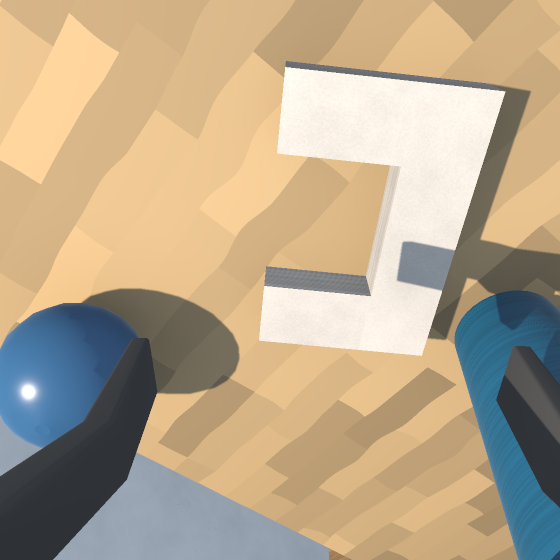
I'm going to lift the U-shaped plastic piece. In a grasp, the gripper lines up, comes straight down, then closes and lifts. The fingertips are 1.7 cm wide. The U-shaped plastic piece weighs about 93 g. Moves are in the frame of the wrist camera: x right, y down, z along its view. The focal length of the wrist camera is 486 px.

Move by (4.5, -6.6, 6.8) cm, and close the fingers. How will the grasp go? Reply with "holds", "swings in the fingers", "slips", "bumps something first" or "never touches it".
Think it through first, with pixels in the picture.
Open fingertips: (317, 160) and (538, 164)
Their height above the table: 1.0 cm
Way in: a finger hits the U-shaped plastic piece at (309, 142).
Answer: bumps something first
